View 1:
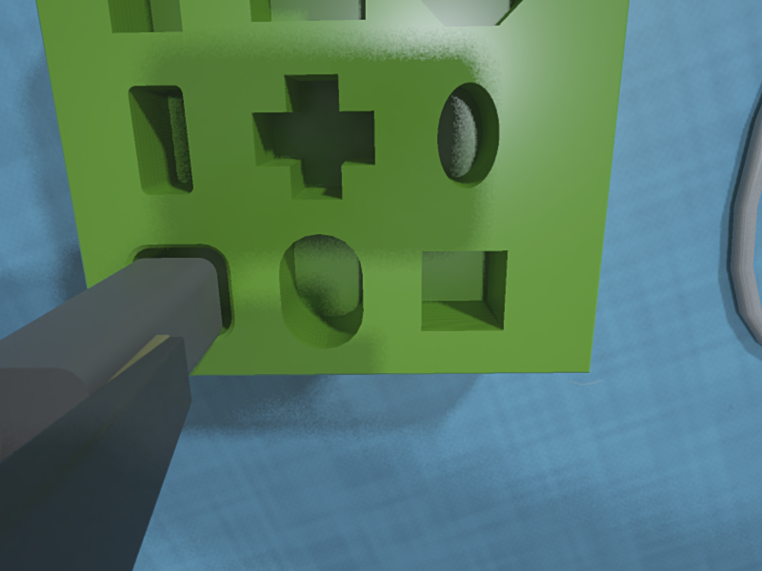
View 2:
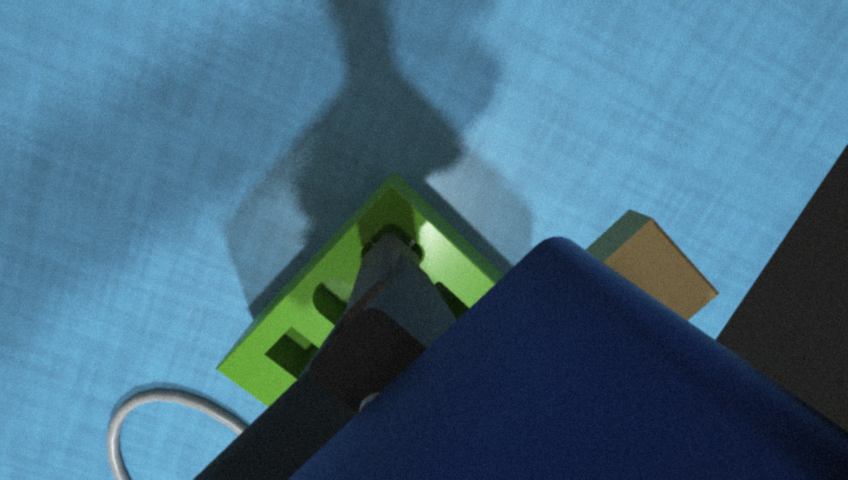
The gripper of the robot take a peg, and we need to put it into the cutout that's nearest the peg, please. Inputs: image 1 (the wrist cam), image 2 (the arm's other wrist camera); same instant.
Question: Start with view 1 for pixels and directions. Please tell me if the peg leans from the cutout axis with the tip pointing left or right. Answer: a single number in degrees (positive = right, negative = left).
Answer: -0.1
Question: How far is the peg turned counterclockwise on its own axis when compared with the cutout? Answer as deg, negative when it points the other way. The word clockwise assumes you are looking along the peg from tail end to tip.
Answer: 0.0
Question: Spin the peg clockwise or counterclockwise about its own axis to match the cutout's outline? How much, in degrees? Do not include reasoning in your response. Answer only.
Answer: 0.0 degrees
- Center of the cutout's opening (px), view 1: (180, 294)
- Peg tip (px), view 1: (176, 300)
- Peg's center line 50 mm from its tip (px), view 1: (42, 419)
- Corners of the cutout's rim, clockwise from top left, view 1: (126, 249), (223, 247), (232, 338), (140, 339)
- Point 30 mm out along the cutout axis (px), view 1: (121, 347)
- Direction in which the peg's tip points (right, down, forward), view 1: [0.01, -0.30, 0.95]
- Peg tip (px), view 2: (390, 260)
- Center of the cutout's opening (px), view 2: (391, 254)
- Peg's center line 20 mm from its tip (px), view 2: (388, 277)
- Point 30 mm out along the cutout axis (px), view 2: (389, 279)
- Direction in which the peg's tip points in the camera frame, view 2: [-0.04, -0.27, 0.96]
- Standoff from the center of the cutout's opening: 5.4 mm
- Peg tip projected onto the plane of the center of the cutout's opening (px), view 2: (391, 256)
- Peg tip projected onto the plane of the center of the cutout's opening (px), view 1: (184, 292)
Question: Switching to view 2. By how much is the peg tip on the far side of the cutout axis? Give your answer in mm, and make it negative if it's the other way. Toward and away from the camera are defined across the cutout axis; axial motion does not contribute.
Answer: 1.1
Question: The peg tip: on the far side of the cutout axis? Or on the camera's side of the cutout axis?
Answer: Far side
